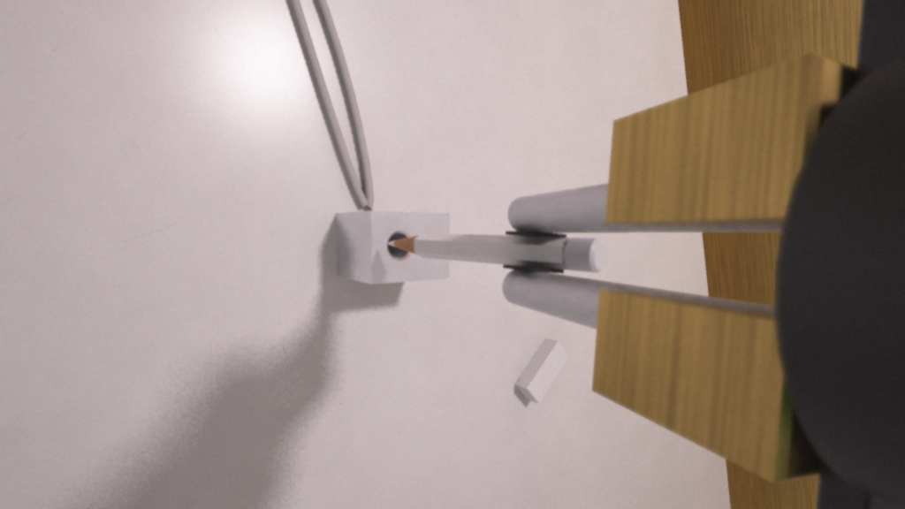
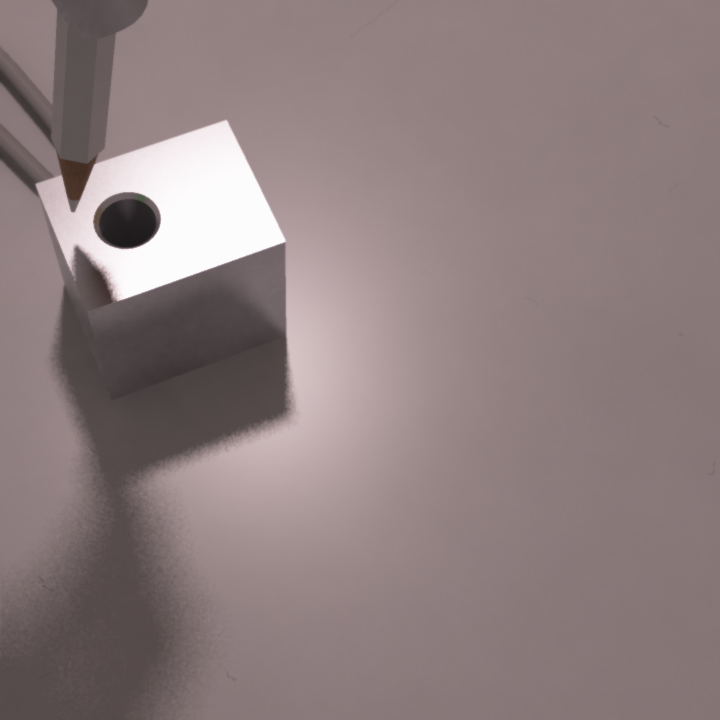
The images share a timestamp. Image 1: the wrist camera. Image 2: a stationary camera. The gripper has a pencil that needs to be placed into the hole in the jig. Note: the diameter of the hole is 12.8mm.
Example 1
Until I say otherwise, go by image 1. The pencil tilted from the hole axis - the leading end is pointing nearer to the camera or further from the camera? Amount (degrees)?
10.6° nearer

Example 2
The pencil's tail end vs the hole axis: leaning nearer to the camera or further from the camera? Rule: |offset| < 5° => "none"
further

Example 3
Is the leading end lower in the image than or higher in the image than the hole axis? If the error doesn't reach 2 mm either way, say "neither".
neither

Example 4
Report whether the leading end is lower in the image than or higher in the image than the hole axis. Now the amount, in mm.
0.7 mm higher

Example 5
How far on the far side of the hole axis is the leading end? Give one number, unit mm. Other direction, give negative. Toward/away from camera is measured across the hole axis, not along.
-11.0

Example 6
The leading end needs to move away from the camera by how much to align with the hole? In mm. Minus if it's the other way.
11.0

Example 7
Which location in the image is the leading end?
(388, 243)

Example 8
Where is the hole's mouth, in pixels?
(400, 245)

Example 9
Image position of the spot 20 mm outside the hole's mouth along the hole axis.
(421, 247)

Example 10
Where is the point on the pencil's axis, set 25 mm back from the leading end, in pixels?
(424, 245)

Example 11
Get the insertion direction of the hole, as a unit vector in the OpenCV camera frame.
[-0.58, -0.06, 0.81]

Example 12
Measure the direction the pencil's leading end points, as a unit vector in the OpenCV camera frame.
[-0.72, -0.05, 0.69]

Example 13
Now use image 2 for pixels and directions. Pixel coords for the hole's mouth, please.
(127, 220)

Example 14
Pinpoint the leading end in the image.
(73, 210)

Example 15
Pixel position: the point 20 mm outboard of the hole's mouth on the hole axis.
(117, 169)

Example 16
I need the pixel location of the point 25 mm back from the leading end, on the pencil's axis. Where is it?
(78, 137)

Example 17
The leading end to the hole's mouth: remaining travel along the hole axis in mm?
8.3 mm

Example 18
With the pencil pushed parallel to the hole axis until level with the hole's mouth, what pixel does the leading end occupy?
(78, 230)

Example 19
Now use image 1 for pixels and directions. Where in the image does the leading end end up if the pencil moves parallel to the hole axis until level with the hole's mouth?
(380, 242)
